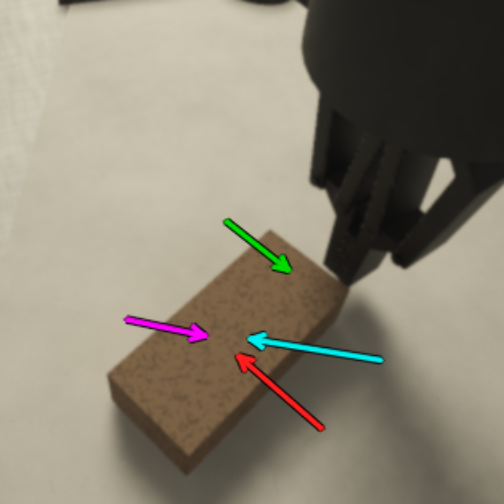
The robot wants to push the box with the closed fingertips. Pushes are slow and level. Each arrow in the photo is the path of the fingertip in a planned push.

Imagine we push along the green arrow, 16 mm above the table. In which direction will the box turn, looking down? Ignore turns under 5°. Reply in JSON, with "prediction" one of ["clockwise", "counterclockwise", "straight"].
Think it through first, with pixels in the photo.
The push goes from [226, 221] to [288, 269].
In the photo, it goes mostly right.
The center of mass is at [231, 344].
The push's line passes above the center of mass.
Pushing right, above the center of mass, turns it clockwise.
Answer: {"prediction": "clockwise"}
